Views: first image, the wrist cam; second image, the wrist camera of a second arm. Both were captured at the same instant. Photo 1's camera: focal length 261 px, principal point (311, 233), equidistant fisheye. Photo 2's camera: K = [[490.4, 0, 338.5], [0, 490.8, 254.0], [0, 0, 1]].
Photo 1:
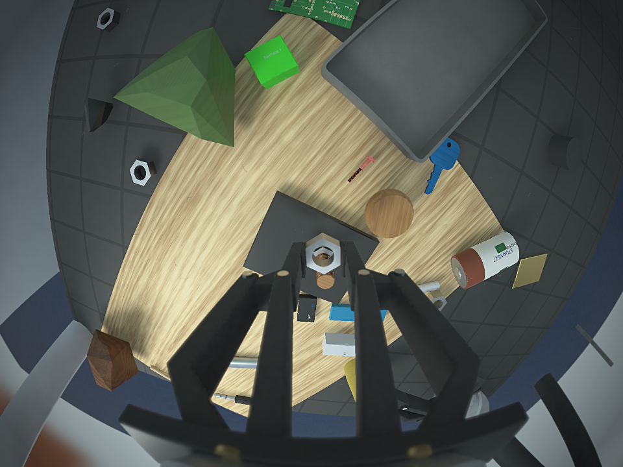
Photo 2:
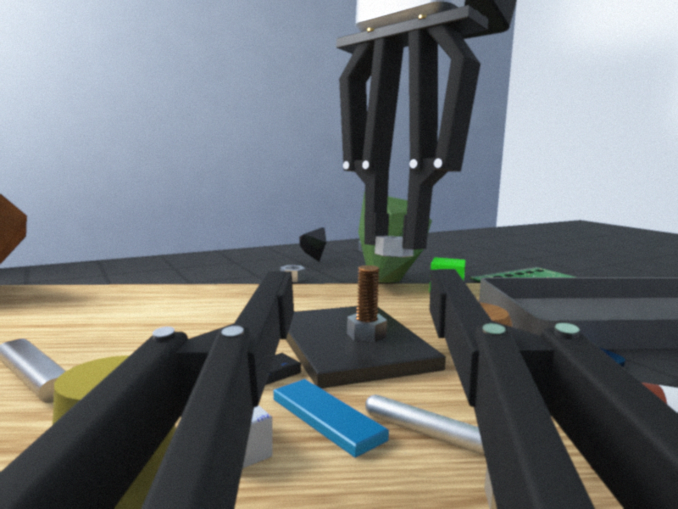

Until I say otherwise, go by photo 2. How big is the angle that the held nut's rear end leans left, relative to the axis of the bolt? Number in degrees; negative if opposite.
-0.6
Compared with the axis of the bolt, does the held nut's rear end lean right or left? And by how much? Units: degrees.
0.6° right
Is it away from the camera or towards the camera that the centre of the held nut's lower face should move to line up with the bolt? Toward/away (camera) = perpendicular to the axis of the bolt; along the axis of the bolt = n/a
towards
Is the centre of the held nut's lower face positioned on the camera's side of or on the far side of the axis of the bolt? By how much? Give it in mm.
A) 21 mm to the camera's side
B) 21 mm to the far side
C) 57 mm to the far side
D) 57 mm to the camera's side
B
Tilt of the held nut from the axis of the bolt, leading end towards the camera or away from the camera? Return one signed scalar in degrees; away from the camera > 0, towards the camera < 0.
-6.0
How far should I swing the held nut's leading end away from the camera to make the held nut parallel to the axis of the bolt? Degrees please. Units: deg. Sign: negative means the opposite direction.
+6.0
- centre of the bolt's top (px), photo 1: (325, 282)
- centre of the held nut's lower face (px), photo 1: (323, 250)
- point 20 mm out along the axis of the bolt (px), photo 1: (328, 300)
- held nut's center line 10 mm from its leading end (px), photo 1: (323, 256)
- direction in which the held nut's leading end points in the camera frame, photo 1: [0.04, -0.31, 0.95]
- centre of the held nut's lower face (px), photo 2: (393, 254)
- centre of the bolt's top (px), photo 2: (368, 267)
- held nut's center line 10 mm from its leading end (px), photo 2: (394, 237)
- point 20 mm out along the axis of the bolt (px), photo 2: (370, 231)
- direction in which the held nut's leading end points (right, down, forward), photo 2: [-0.04, 0.99, 0.11]
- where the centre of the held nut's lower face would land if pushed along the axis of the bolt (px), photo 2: (393, 260)
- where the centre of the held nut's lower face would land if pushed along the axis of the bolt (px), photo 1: (322, 247)
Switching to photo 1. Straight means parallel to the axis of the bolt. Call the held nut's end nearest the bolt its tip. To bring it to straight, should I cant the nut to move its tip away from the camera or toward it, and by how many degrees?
Tip toward the camera, 5.5°
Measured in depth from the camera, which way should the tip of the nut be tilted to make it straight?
Toward the camera
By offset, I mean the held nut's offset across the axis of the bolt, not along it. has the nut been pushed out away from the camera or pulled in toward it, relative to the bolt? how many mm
pulled in toward the camera, 25 mm
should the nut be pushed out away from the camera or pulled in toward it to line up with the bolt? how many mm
pushed out away from the camera, 25 mm
